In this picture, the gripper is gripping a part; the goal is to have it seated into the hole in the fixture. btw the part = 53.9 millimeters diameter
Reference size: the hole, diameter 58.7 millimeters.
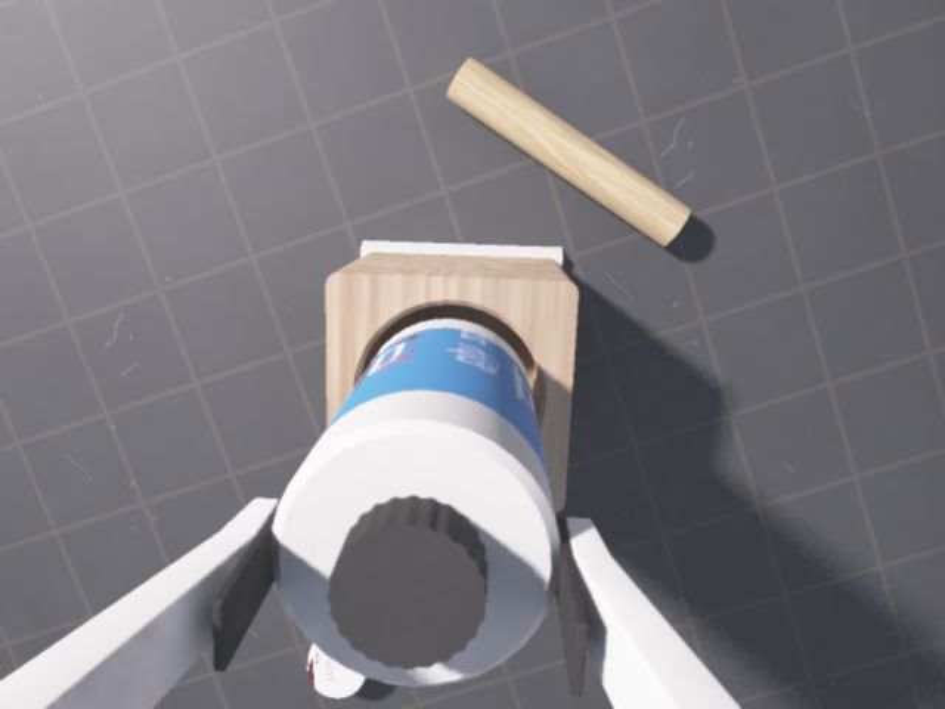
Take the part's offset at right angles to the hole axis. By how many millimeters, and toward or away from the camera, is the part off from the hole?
1.8 mm away from the camera.

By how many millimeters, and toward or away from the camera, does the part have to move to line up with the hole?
1.8 mm toward the camera.

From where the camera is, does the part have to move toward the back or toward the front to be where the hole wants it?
front
